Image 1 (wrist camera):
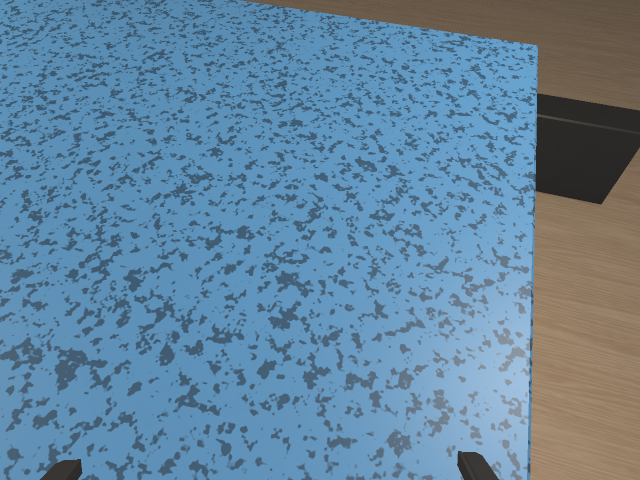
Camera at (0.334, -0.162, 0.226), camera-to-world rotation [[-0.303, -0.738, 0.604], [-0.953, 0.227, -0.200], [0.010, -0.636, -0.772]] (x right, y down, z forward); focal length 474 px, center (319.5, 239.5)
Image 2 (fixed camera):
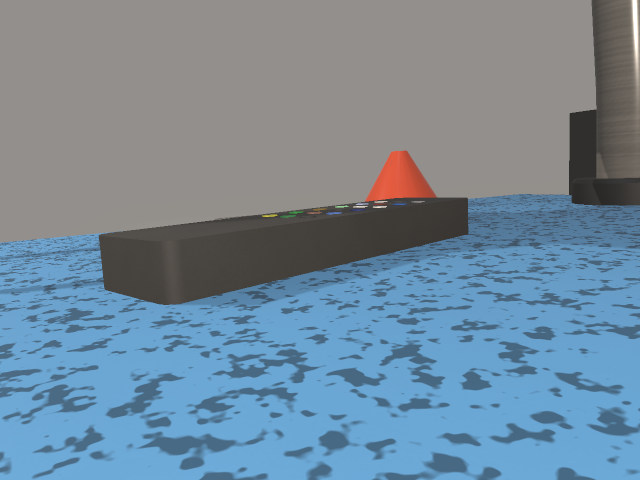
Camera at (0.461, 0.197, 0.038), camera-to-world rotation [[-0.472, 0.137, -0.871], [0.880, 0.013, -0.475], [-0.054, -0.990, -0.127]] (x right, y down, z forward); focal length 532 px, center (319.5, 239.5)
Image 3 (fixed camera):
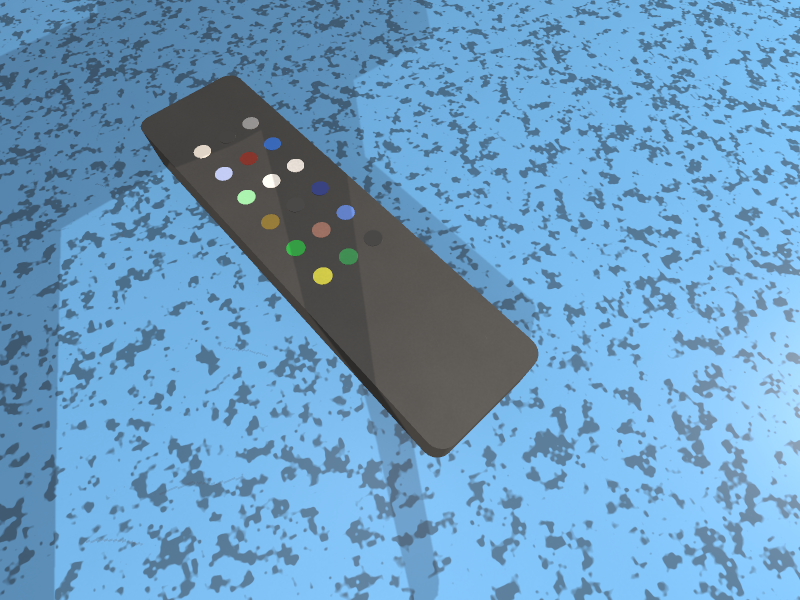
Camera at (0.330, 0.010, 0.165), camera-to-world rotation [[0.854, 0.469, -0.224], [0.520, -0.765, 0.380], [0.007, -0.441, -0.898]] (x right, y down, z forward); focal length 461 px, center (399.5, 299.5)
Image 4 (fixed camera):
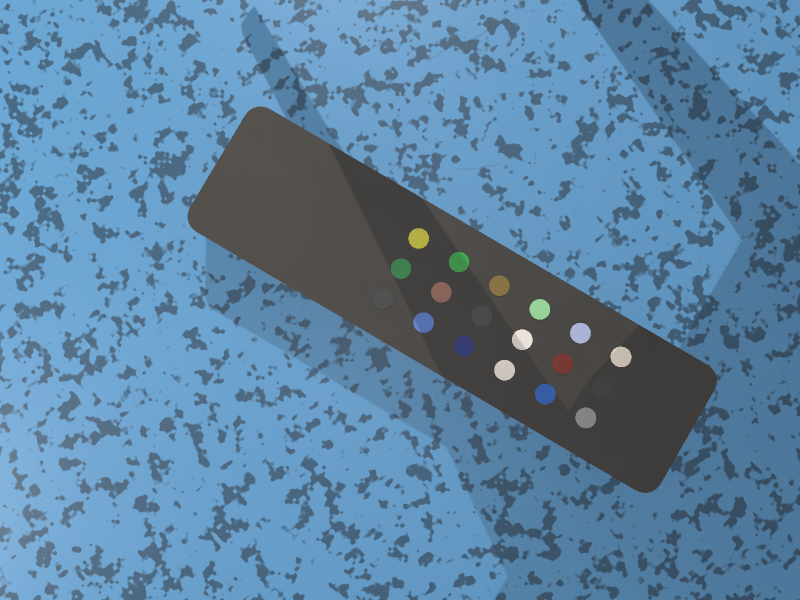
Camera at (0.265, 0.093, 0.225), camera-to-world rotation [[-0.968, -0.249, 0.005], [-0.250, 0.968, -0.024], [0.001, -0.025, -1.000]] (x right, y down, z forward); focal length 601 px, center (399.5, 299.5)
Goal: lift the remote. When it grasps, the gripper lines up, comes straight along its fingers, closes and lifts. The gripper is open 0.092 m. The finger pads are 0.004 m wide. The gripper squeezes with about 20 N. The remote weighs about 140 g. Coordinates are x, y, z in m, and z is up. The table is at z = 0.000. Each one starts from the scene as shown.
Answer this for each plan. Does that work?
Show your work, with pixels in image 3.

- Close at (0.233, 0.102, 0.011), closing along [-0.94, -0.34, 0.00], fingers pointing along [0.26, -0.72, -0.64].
Open fingertips: (211, 170) and (421, 205)
Their height above the table: 0.011 m
Way in: a finger hits the remote at (214, 133).
Answer: No

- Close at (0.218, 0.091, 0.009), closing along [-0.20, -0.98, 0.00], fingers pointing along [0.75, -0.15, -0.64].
Open fingertips: (180, 260) and (348, 134)
Their height above the table: 0.009 m
Way in: clear.
The fingers overlap it by 0.020 m from their tips.
Width at the pads: 0.050 m
Once gripped, the pads press on it about 5° from head-on.
Weight: about 140 g
Center of mass: (318, 238)
The pads can hold that.
Answer: Yes
